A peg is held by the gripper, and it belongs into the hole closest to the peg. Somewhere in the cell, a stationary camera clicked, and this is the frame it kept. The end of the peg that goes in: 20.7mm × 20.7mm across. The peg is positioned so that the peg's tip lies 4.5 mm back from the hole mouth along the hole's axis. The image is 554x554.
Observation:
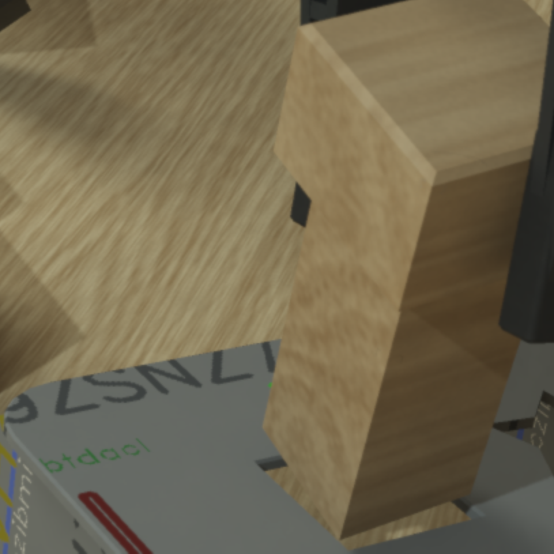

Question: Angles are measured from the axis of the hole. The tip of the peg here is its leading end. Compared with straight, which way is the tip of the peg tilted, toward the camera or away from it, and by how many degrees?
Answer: Away from the camera, 18°

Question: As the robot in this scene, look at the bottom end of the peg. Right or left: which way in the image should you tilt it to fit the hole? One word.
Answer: right

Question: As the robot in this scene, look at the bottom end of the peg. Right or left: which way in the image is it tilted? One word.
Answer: left
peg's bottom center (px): (365, 460)
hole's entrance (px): (368, 487)
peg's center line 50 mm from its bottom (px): (438, 189)
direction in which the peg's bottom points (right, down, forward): [-0.10, 0.75, 0.66]
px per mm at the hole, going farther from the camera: 3.8
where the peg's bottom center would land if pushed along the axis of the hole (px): (360, 488)
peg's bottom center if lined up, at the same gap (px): (373, 459)
